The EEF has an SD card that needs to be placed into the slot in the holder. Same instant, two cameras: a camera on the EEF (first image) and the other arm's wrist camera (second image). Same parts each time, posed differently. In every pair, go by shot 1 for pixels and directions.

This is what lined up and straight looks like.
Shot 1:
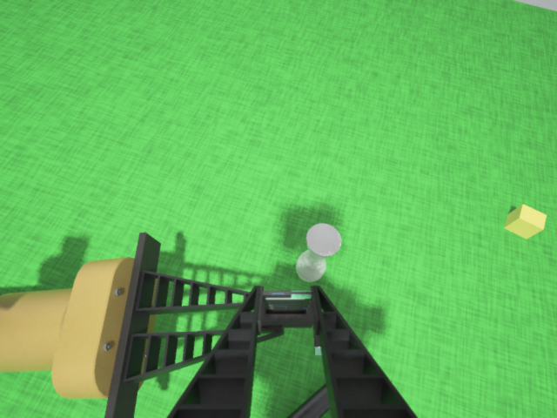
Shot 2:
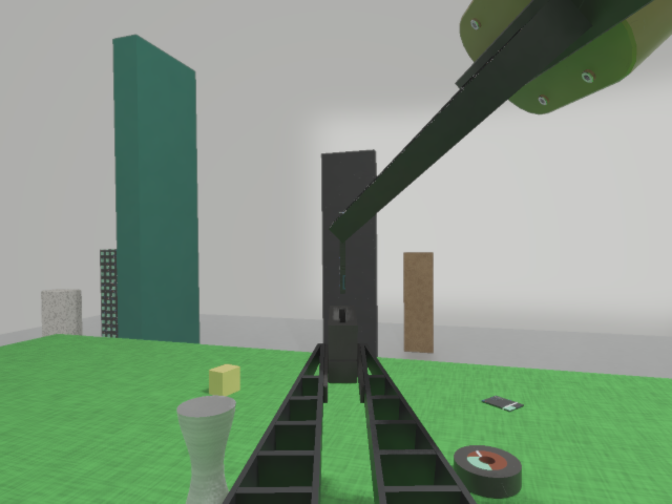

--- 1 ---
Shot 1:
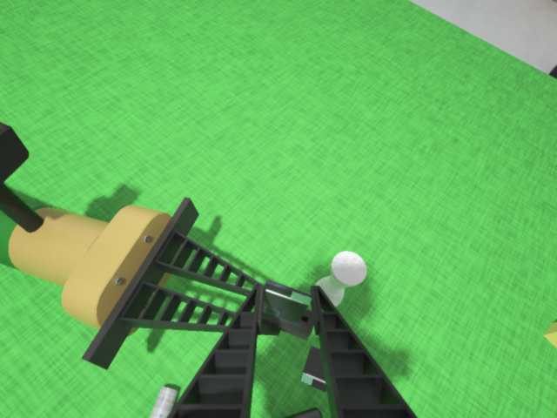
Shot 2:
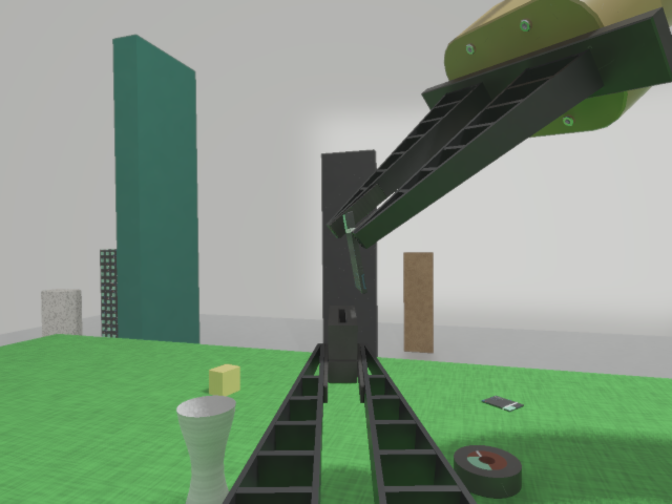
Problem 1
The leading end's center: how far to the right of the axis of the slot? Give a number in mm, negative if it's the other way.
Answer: -5.3

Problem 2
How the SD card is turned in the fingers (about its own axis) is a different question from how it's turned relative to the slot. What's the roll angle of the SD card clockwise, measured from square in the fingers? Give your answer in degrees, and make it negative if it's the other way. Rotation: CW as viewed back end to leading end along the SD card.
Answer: +16

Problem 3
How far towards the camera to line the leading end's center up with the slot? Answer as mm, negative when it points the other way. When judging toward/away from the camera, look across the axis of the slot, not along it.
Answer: -7.3

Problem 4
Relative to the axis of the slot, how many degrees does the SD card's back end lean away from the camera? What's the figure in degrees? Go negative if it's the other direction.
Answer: +10
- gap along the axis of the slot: 11.7 mm

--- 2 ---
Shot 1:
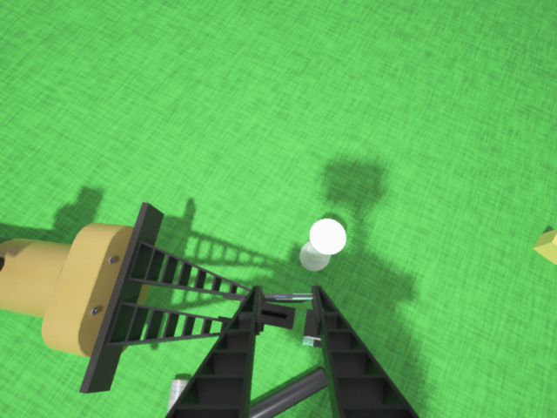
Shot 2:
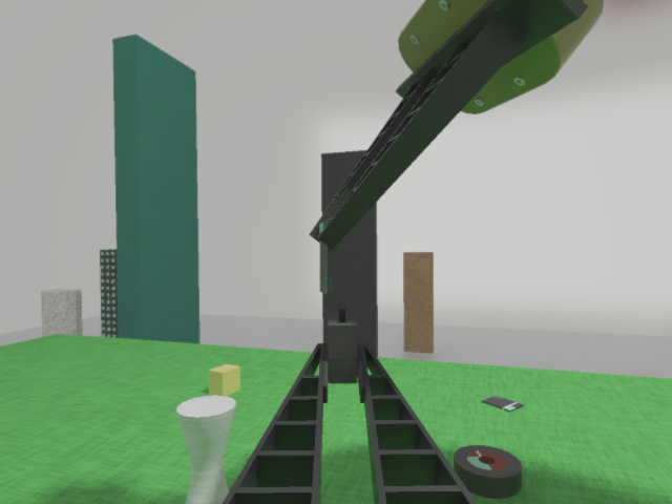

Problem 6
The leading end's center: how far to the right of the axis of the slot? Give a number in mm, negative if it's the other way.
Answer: +8.9

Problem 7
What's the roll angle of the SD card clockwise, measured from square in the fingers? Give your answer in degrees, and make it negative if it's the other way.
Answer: 0

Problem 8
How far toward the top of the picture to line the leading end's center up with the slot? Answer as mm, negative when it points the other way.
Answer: -5.9

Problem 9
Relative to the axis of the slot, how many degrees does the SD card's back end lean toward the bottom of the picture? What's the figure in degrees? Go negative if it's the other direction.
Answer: +2
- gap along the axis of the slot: 7.7 mm

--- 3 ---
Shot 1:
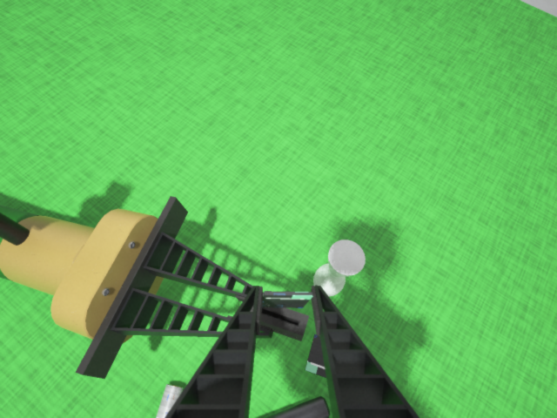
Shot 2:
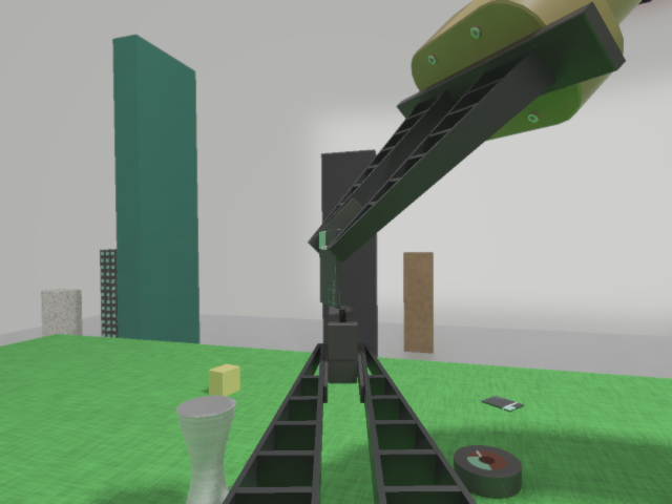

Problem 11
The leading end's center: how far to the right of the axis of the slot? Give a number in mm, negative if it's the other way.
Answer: +2.0

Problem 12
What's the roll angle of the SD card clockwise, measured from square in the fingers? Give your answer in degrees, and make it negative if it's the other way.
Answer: 0

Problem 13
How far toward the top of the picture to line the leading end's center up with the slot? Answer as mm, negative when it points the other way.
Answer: -4.9

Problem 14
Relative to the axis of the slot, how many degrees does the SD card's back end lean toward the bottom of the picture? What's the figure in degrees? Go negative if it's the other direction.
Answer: +2
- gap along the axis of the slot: 4.0 mm

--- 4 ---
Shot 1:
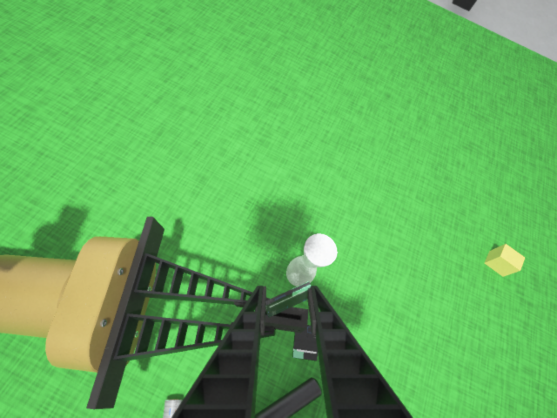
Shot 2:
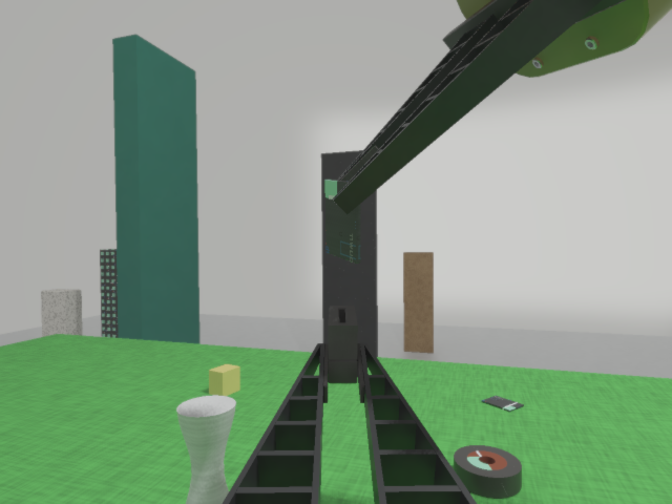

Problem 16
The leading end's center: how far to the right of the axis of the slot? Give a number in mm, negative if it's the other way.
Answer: +0.1

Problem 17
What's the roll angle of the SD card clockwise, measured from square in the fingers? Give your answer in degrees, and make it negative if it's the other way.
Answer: -24

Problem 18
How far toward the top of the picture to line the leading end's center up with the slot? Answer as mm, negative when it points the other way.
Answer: 0.0

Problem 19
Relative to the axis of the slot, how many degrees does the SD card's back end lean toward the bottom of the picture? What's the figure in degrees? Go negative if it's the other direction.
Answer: -1
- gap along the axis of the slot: 24.6 mm
